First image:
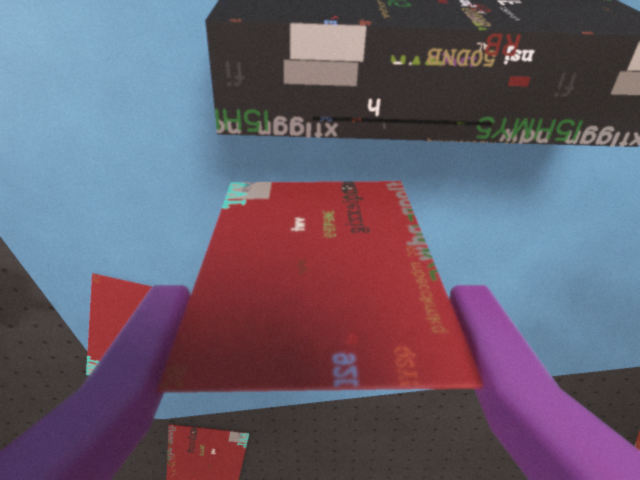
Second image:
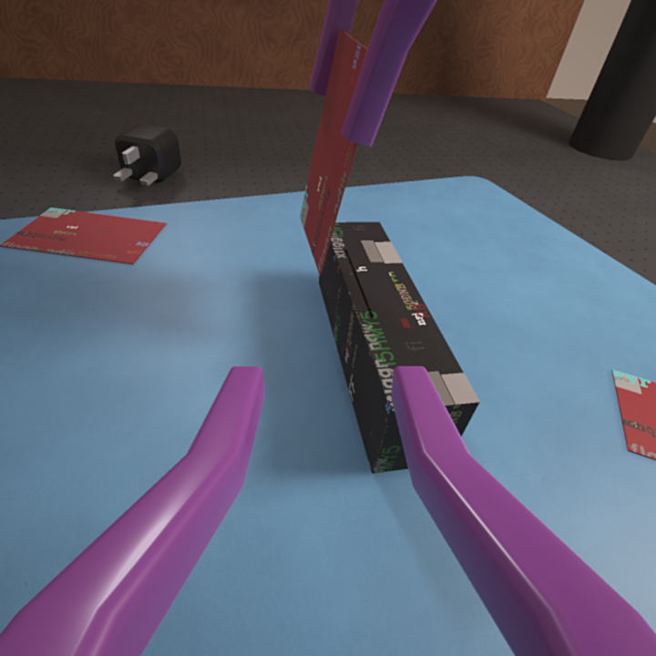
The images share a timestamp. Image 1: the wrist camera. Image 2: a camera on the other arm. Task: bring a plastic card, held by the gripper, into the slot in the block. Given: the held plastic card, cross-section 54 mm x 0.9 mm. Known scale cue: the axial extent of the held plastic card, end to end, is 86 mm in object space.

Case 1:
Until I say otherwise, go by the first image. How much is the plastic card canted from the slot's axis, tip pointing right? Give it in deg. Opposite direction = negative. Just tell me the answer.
-2.2
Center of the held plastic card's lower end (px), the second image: (309, 243)
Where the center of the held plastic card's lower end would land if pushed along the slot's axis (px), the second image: (308, 252)
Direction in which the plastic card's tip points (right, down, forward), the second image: [-0.24, 0.73, 0.64]
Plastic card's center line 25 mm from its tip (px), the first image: (317, 219)
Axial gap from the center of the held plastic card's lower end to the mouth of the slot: 4.9 mm
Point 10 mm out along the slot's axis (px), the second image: (360, 262)
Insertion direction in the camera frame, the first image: [0.00, -0.62, 0.78]
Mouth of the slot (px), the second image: (357, 280)

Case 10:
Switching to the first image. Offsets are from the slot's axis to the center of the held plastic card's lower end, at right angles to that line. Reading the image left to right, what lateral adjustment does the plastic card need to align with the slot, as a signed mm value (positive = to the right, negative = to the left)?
+28.9 mm

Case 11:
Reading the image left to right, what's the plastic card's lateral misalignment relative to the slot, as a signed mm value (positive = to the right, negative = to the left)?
-28.9 mm

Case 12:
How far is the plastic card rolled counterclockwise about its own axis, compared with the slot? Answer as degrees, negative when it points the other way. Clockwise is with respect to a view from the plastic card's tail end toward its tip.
2.0

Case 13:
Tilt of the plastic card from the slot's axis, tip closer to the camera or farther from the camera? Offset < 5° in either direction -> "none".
Farther

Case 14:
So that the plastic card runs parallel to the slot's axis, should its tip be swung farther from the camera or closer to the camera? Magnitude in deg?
8.4° closer
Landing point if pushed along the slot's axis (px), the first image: (316, 174)

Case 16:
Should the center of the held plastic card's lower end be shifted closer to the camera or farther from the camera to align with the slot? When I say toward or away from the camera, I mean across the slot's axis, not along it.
Closer

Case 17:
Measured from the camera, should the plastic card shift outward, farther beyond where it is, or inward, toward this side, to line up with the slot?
Inward
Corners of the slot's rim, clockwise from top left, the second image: (344, 250), (347, 250), (373, 316), (370, 316)
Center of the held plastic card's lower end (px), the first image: (316, 182)
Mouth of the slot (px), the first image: (402, 121)

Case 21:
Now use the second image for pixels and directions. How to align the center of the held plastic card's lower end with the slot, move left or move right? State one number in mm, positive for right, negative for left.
25.3

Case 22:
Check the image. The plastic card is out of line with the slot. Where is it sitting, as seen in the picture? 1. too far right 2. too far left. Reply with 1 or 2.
2
